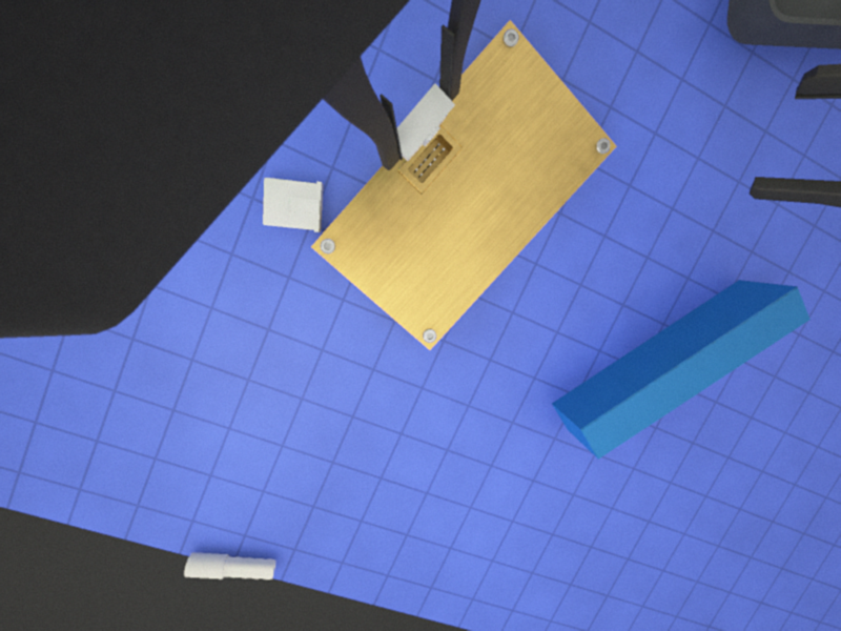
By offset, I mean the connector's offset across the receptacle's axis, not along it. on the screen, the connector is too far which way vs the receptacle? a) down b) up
b

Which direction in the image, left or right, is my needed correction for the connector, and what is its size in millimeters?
Right, 8.8 mm

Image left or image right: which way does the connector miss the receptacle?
Image left

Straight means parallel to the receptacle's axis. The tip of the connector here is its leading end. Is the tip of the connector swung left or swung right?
It's swung right.

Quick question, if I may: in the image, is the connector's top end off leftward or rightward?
It is off 5° leftward.

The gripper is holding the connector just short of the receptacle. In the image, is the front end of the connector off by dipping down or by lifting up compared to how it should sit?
up
